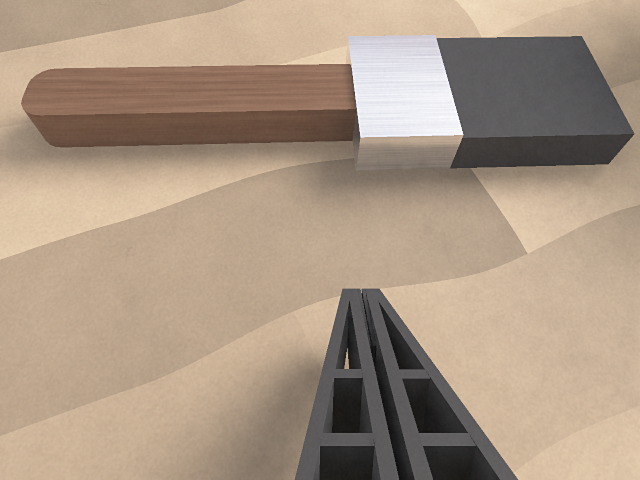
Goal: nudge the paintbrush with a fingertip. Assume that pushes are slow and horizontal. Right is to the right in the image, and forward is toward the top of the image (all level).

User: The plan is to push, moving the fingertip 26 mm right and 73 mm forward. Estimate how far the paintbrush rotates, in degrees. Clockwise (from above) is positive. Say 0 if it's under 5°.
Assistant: -19
